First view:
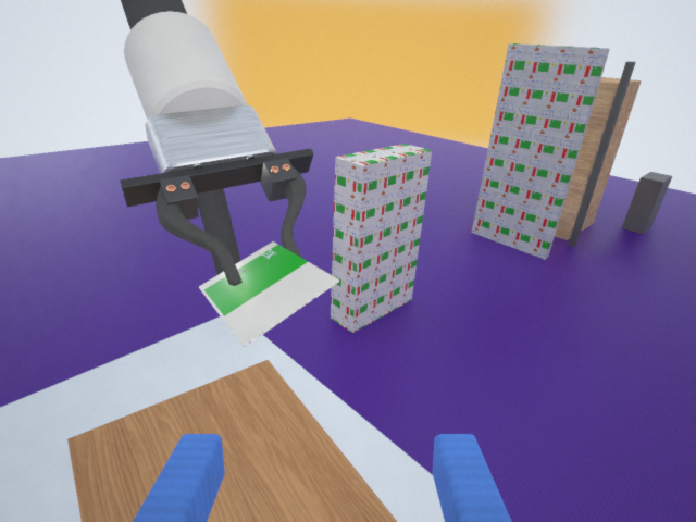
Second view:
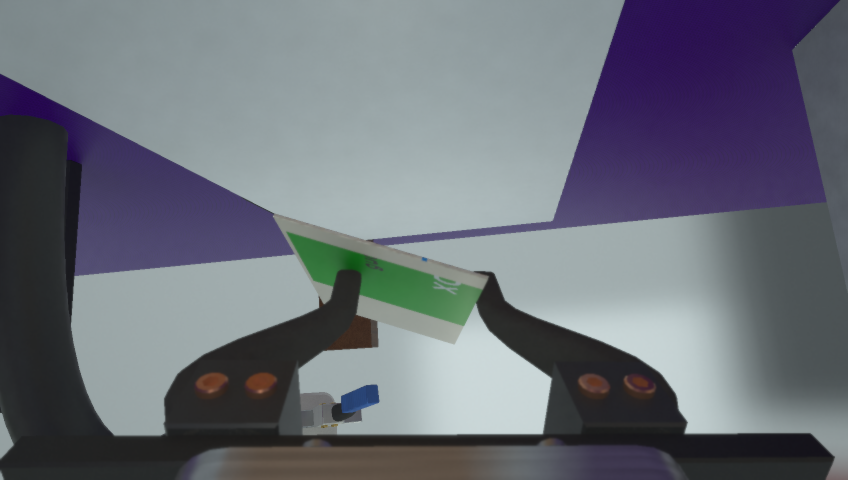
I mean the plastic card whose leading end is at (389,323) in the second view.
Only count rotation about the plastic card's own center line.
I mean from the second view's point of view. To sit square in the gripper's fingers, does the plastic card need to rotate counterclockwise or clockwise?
Counterclockwise
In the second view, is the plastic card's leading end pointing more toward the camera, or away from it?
Away
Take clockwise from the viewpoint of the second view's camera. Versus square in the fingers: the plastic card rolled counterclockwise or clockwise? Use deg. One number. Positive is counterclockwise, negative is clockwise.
-16.9
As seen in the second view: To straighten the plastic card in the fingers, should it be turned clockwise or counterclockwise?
Counterclockwise
